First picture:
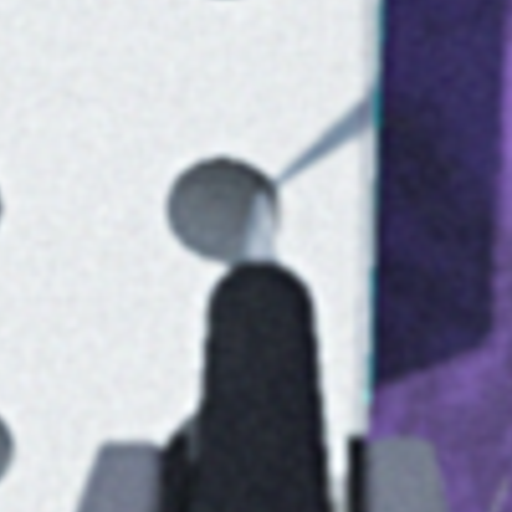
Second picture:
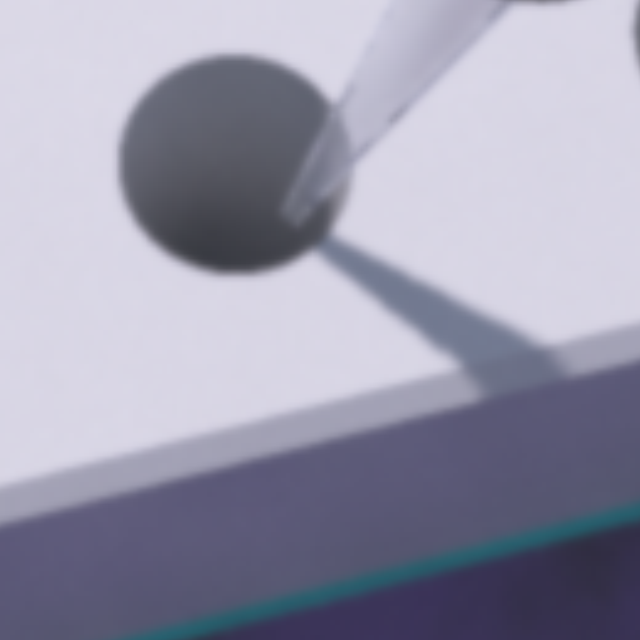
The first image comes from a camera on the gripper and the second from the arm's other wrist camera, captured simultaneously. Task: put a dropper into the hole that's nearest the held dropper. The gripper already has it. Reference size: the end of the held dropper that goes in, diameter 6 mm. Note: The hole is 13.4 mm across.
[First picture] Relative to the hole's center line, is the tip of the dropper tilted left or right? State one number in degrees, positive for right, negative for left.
-1
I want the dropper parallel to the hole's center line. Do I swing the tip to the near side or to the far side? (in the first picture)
Near side
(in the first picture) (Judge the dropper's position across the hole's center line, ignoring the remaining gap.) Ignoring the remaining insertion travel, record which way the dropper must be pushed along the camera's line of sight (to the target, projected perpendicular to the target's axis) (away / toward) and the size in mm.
Away, 2.6 mm
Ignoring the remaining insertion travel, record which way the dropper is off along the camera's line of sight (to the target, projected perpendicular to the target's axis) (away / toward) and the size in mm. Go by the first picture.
Toward, 2.6 mm
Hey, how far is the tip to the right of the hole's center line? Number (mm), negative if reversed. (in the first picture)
3.8
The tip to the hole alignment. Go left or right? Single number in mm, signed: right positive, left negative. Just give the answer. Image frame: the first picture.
-3.8
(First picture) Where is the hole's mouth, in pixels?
x=223, y=210
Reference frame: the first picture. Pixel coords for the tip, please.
x=260, y=198
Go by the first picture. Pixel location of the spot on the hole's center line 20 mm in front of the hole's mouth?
x=212, y=291
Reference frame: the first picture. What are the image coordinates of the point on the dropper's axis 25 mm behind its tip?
x=260, y=260
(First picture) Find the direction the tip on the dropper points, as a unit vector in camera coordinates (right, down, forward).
[-0.05, -0.29, 0.95]
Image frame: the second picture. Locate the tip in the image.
x=292, y=213
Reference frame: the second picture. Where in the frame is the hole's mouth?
x=235, y=163
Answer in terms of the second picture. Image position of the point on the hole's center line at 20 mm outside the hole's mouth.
x=251, y=26
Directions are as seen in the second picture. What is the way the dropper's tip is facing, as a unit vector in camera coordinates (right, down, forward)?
[-0.21, 0.40, 0.89]
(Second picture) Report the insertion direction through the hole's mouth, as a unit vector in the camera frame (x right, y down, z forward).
[-0.04, 0.41, 0.91]
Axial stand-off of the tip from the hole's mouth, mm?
1.2 mm
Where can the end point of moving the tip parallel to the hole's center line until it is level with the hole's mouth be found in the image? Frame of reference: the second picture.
x=291, y=220
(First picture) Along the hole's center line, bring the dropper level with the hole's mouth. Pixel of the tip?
x=260, y=193
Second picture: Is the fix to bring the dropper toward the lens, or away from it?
Away from the lens, 2.9 mm.
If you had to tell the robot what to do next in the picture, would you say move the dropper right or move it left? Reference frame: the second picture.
I'd say move it left.
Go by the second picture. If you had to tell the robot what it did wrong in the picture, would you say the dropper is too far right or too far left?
I'd say it's too far right.
